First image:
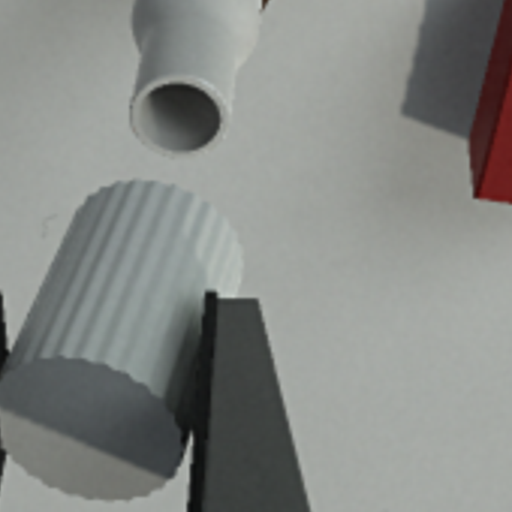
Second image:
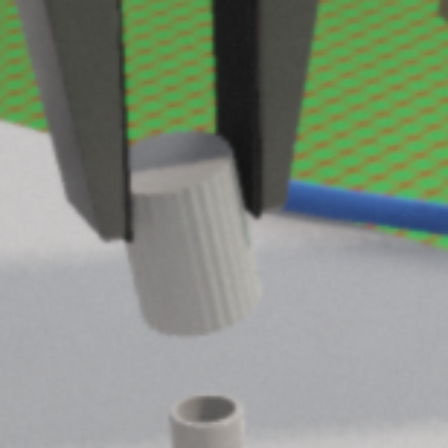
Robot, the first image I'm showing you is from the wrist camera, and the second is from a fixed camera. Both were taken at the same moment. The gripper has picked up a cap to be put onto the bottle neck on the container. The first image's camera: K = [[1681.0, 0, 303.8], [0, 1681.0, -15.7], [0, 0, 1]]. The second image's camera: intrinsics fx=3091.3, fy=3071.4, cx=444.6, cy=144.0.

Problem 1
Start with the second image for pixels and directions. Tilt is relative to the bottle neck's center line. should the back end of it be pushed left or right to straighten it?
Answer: right

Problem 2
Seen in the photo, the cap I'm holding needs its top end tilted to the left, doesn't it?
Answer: No

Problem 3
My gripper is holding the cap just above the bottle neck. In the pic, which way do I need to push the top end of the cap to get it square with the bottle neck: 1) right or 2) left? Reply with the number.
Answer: 1

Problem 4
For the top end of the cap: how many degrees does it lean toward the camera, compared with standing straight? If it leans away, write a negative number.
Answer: +6.1°

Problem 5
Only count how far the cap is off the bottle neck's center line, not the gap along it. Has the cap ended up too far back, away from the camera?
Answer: No

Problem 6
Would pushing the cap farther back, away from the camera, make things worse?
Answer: No

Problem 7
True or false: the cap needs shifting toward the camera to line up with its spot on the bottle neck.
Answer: False
